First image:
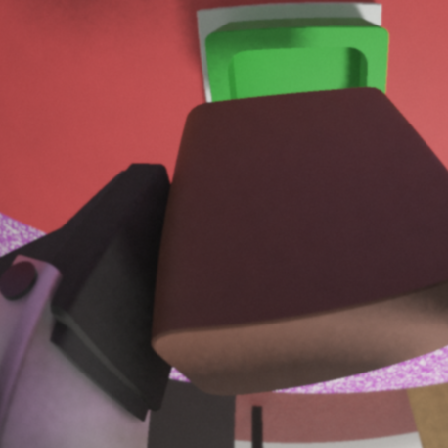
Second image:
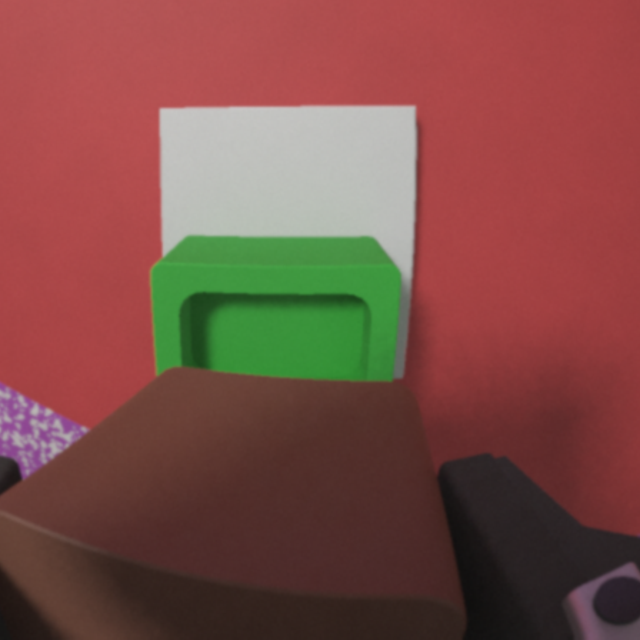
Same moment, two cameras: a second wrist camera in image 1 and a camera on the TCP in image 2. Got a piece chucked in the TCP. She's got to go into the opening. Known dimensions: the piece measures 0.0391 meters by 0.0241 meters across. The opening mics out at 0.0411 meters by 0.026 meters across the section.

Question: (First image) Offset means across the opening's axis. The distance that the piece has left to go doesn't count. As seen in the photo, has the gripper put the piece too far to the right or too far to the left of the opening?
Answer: It has put it too far to the left.

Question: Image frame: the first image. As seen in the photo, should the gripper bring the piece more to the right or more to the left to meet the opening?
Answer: It should bring it more to the right.

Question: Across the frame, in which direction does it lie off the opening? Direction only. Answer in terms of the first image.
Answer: left

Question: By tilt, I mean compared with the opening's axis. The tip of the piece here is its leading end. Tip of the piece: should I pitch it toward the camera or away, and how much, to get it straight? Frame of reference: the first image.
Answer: Away, 7°

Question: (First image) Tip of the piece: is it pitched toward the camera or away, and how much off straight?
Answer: Toward, 7°

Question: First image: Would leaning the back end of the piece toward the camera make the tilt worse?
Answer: No

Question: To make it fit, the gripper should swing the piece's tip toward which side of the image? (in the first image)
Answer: Right

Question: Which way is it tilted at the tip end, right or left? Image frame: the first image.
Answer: left
